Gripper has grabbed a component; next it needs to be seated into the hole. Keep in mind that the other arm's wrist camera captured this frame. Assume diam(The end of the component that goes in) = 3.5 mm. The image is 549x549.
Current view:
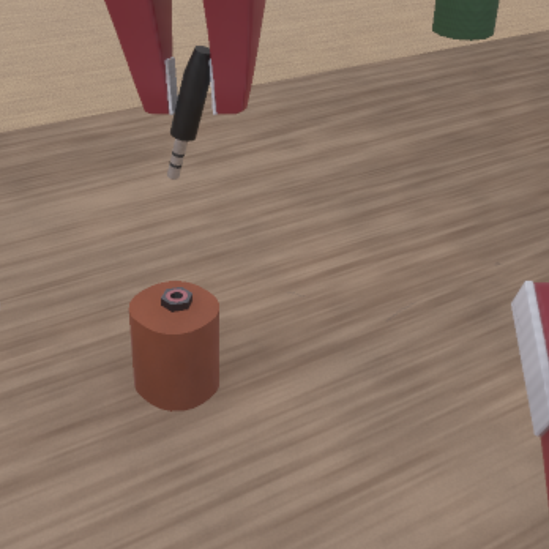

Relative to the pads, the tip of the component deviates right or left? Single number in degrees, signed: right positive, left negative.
-21
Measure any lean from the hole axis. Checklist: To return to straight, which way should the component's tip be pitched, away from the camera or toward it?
The tip should be pitched 6° toward the camera.
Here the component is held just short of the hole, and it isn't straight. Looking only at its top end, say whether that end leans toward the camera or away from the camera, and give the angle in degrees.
Toward the camera, 6°
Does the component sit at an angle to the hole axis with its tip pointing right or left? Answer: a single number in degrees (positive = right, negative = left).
-13
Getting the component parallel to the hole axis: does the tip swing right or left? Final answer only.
Right
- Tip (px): (172, 177)
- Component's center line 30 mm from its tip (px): (195, 81)
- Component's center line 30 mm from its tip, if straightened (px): (168, 74)
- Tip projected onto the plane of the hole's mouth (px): (176, 295)
